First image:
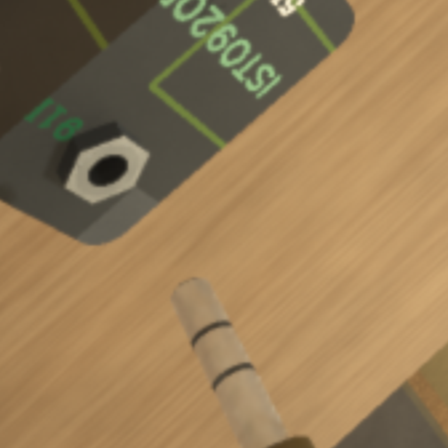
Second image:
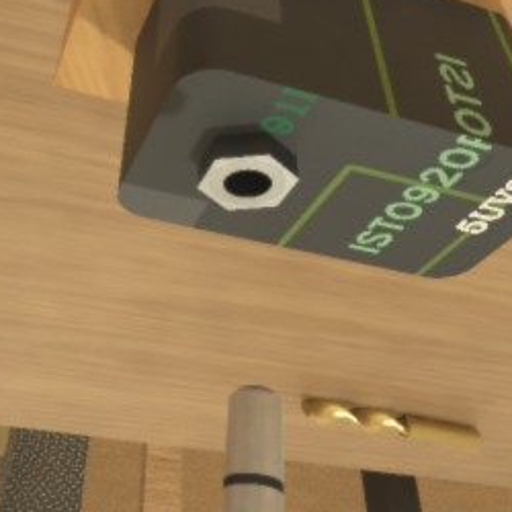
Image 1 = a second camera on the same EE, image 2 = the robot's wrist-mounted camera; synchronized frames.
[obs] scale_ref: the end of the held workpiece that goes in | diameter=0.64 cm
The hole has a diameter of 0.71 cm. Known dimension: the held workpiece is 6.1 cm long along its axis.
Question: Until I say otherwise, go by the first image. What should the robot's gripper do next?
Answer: Swing the held workpiece's rear end 4.2 degrees right, pivoting on its tip. Shift the held workpiece 1 mm left and 1 mm closer to the camera. Then slide it straight in.
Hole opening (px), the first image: [108, 170]
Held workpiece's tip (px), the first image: [188, 287]
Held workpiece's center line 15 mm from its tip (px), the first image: [228, 368]
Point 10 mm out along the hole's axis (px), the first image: [132, 210]
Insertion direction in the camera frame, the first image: [-0.56, -0.61, 0.56]
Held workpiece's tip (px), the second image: [255, 392]
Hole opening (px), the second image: [247, 183]
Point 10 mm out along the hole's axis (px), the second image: [250, 247]
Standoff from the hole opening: 27 mm
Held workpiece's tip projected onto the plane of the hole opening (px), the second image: [247, 190]
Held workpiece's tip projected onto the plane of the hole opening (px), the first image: [116, 171]
